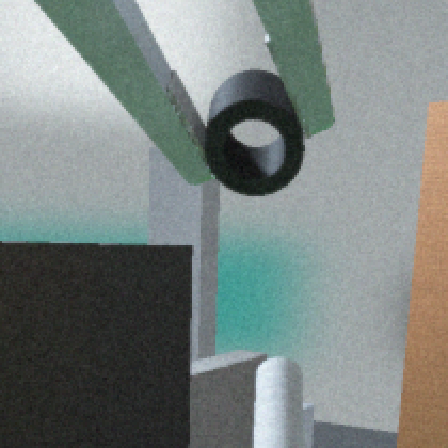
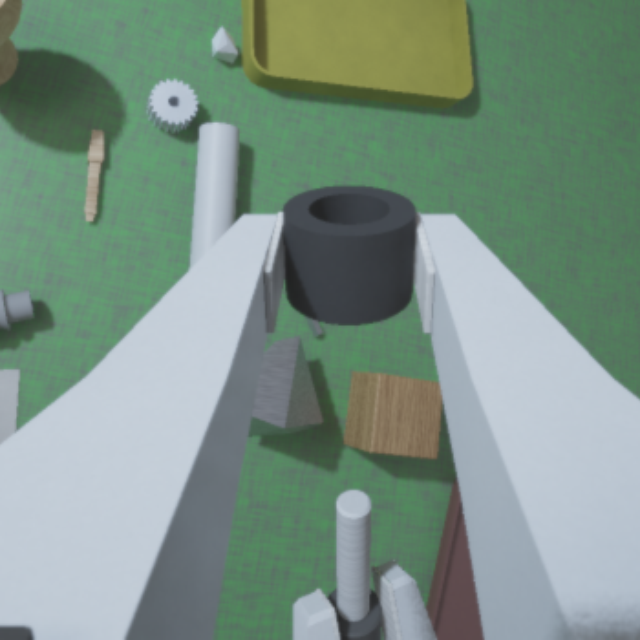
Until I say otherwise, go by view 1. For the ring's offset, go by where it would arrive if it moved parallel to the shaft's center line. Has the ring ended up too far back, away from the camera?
No

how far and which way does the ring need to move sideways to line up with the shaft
6.6 mm right

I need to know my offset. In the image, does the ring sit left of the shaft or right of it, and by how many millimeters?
Left of it, 6.6 mm

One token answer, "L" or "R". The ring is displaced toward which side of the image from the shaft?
L
